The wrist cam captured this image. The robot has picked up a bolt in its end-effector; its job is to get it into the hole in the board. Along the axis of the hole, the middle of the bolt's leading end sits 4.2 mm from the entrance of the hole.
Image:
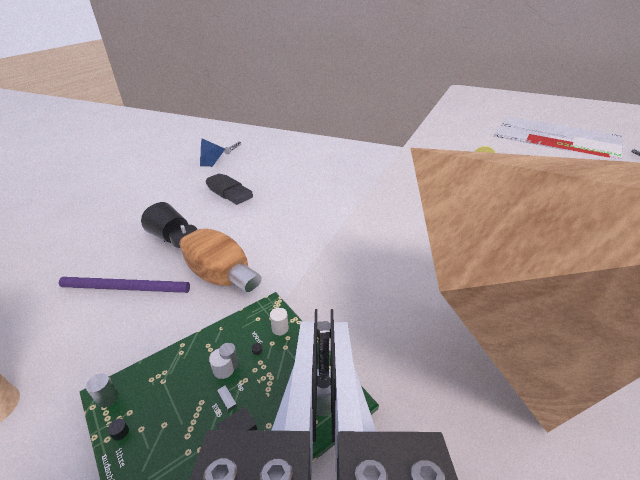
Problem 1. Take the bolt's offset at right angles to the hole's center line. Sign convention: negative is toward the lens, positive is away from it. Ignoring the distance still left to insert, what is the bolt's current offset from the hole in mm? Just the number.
-1

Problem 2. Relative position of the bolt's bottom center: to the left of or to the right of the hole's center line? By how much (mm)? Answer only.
0 mm

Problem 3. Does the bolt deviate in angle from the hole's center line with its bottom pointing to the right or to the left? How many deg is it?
0 deg

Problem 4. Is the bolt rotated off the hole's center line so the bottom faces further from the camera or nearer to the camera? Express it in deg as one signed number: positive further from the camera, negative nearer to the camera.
-15

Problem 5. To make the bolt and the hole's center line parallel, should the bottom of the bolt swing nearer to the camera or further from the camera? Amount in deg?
15 deg further

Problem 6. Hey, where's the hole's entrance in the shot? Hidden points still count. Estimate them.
[323, 381]

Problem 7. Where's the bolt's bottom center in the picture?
[323, 376]

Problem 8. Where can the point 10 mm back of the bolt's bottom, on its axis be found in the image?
[323, 347]

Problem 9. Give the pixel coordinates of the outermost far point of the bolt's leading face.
[323, 372]

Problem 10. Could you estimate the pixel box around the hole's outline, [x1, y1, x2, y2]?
[315, 374, 331, 388]

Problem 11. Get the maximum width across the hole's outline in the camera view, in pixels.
16

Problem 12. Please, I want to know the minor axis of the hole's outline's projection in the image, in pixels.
14

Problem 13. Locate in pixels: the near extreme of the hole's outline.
[323, 388]

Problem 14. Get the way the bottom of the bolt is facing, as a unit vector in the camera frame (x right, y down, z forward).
[0.01, 0.92, 0.39]

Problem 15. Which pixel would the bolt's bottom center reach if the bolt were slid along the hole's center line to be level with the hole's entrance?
[323, 384]

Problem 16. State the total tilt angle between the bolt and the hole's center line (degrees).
15
